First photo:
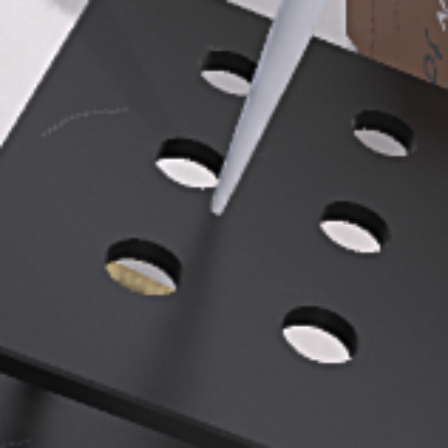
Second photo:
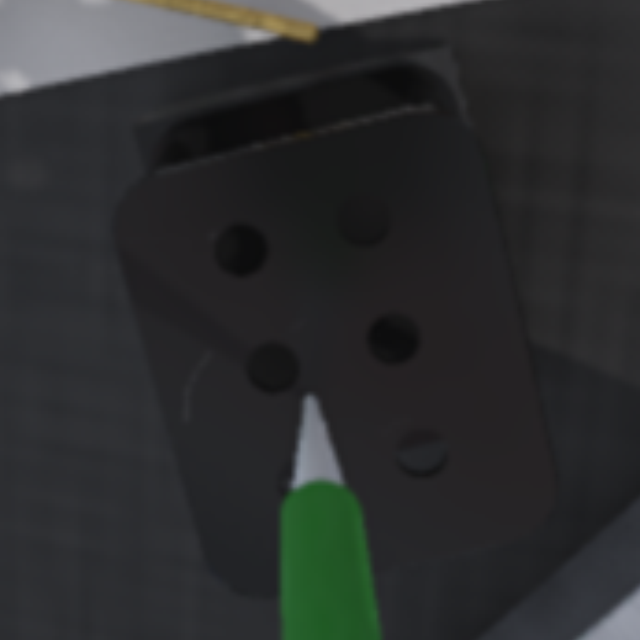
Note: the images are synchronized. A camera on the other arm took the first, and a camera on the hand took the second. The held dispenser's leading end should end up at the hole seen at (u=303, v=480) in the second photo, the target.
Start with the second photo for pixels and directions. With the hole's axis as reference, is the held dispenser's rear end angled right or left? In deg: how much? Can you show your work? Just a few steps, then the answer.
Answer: Tip at [310, 400]
50 mm back along its center line: [320, 511]
If it were straight, that would be at [304, 533]
The difference has a component of 14.4 px right
At about 8.7 px/mm, that's 14.4 / 8.7 = 1.7 mm
Its rear end leans asin(1.7 / 50) = 2° that way, so its tip points left
So: Right, 2°
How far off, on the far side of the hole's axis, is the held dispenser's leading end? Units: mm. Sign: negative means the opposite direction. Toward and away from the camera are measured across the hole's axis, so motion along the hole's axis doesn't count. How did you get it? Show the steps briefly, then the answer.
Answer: The second photo: tip at [310, 400], hole at [303, 480]
The first photo: tip at [216, 209], hole at [144, 266]
Let g be the gap along the axis, d the offset away from the second photo's camera, and s the offset to the right in the second photo
s ≈ 0.5 mm
In the second photo it looks -11.6 mm out along the axis: 0.35 g + 0.94 d = -11.6
In the first photo it looks 7.6 mm out along the axis: 0.76 g - 0.61 d - 0.23 s = 7.6
Solving: g = 0.2 mm, d = -12.4 mm
So: -12.4
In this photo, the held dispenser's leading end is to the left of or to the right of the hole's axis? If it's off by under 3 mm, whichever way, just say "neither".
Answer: neither
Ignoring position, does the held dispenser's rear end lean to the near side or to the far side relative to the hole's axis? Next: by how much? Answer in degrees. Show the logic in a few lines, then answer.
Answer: Tip at [310, 400]
50 mm back along its center line: [320, 511]
If it were straight, that would be at [304, 533]
The difference has a component of 22.5 px to the near side
At about 8.05 px/mm, that's 22.5 / 8.05 = 2.8 mm
Its rear end leans asin(2.8 / 50) = 3° that way, so its tip points to the far side
So: Near side, 3°
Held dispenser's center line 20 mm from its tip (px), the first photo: [285, 45]
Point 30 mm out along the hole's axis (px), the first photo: [230, 4]
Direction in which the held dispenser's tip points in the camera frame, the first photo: [-0.38, 0.68, 0.63]
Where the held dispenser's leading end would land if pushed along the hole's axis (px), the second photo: [310, 399]
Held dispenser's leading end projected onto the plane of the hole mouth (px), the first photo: [215, 210]
